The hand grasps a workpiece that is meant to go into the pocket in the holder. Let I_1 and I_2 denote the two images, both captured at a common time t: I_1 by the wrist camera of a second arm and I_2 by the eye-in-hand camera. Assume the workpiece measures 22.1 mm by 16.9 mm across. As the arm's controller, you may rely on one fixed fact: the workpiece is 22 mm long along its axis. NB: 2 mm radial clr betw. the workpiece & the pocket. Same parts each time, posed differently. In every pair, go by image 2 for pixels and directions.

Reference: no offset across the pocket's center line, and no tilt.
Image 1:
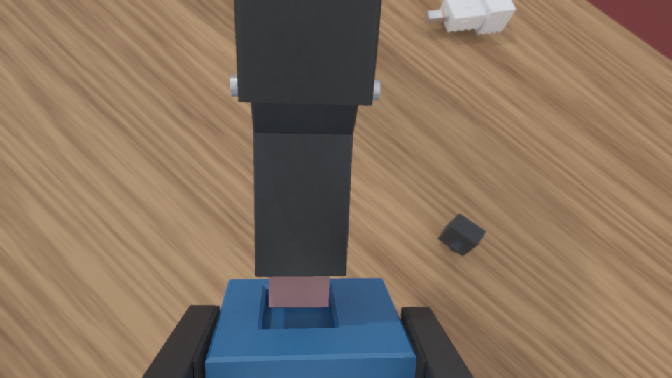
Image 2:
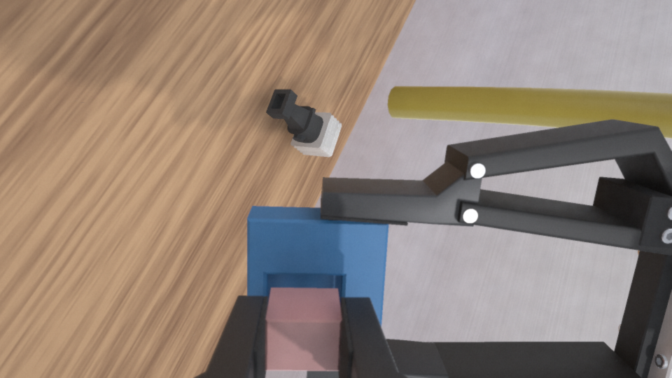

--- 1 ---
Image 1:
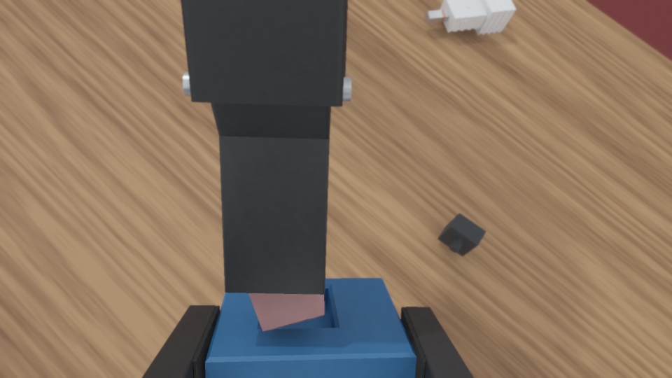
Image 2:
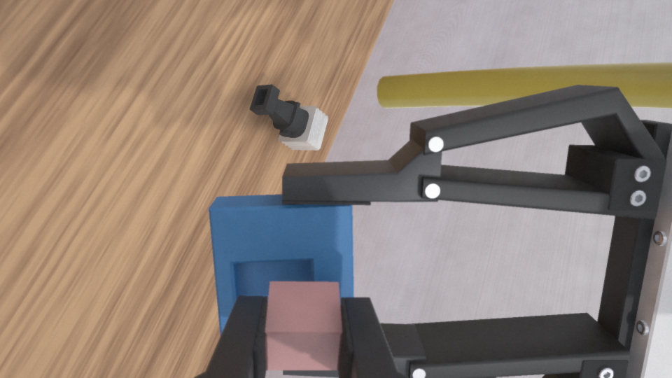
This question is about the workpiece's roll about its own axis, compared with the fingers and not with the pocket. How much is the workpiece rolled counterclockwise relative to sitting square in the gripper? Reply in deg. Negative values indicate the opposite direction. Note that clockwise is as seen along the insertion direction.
0
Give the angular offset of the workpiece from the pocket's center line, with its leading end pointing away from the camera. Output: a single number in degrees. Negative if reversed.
-18
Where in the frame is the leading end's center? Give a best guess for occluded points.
(303, 299)
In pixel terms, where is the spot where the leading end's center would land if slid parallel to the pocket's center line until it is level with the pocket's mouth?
(303, 291)

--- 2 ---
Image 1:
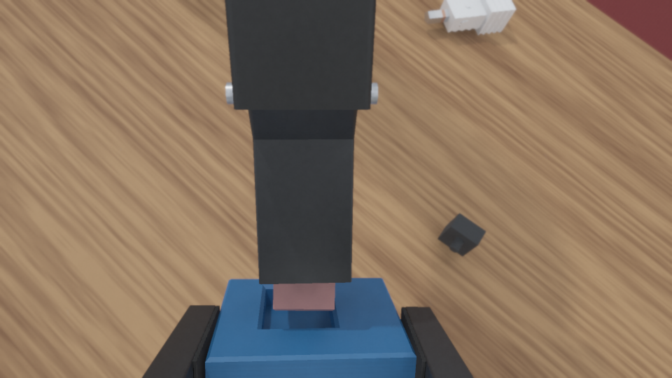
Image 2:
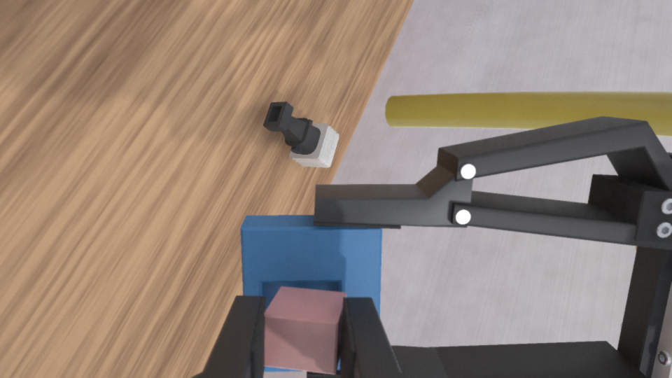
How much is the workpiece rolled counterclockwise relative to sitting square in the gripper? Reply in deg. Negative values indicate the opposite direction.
0
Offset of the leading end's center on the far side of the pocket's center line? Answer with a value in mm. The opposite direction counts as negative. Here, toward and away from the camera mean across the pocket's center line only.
-1.7
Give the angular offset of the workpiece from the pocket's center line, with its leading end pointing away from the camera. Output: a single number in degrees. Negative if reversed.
+1
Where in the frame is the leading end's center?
(313, 312)
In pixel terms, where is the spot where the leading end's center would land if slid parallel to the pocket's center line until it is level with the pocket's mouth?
(313, 307)

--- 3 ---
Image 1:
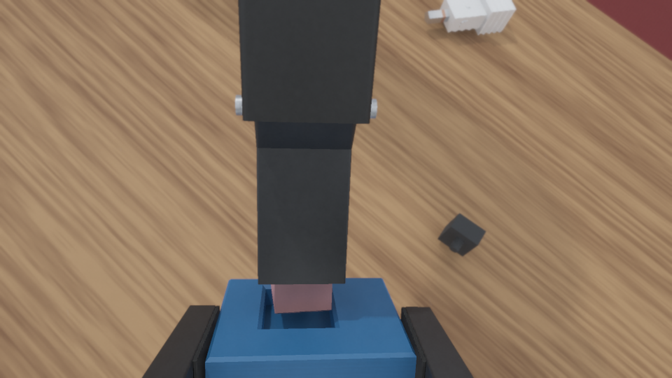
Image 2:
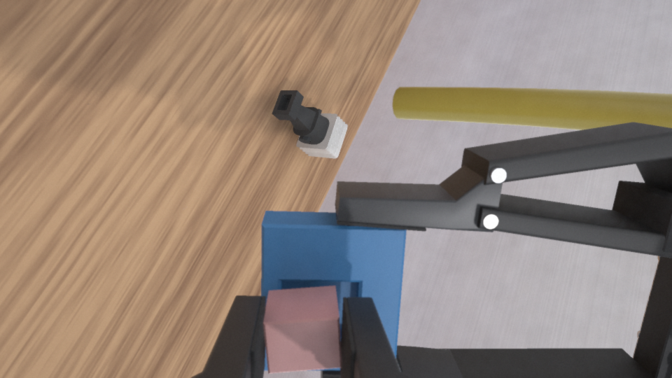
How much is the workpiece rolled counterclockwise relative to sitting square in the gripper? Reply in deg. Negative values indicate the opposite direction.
+6
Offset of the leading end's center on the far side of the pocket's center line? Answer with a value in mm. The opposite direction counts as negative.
-0.6
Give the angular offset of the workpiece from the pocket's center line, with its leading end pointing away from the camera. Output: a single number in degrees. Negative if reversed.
0
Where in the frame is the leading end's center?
(304, 310)
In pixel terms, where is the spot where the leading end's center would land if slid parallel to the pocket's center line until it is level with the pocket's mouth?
(304, 310)
